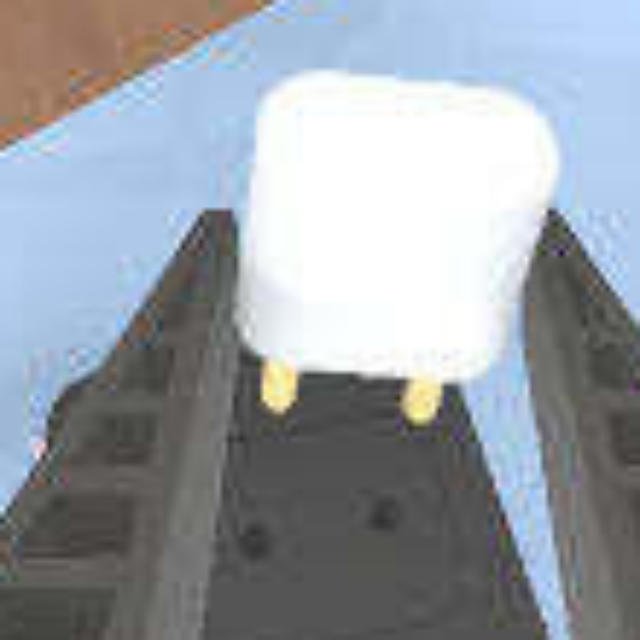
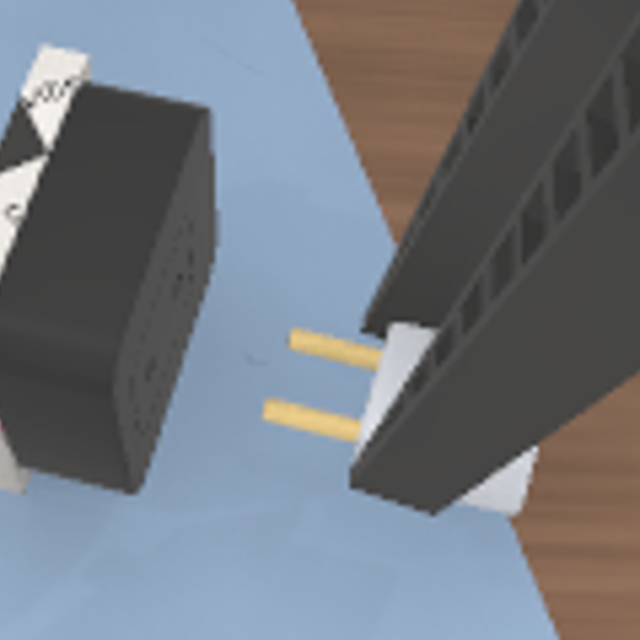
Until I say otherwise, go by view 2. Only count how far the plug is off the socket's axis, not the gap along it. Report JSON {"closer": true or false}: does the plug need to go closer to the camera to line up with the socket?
{"closer": true}
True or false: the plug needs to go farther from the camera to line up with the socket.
False
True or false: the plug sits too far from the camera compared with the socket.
True
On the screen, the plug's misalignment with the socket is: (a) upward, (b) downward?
(b) downward
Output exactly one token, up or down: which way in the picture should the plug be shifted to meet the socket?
up
